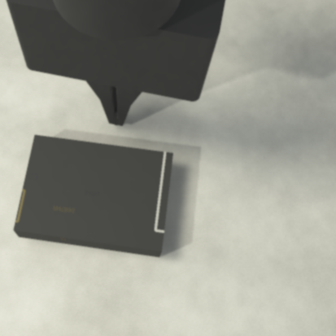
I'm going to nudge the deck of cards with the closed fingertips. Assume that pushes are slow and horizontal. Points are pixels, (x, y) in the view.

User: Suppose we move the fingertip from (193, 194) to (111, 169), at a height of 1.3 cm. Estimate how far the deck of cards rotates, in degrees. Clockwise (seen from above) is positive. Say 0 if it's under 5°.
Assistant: -17
